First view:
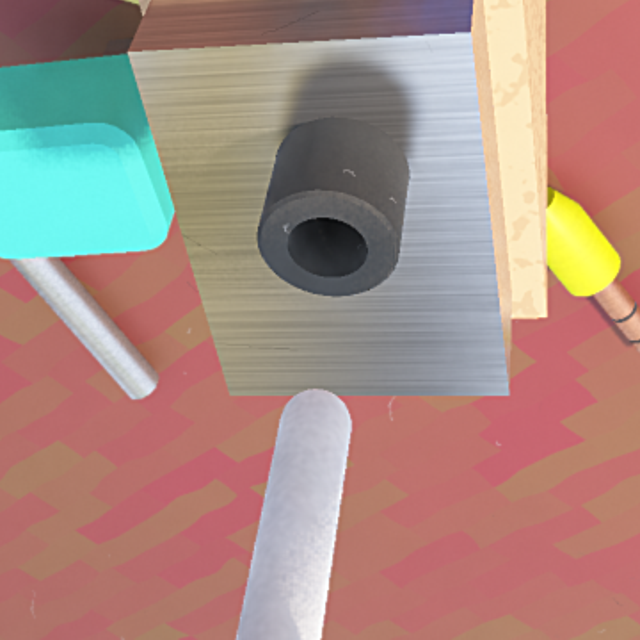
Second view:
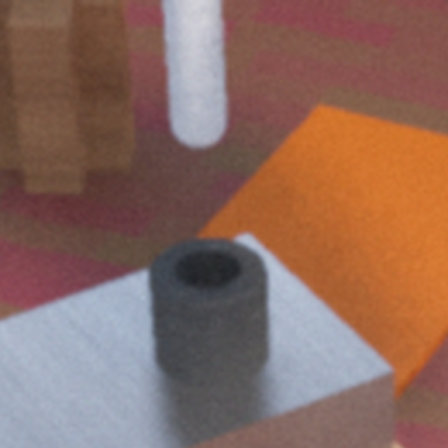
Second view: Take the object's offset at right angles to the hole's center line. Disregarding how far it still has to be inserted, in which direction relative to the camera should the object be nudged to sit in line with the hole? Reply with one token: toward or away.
away
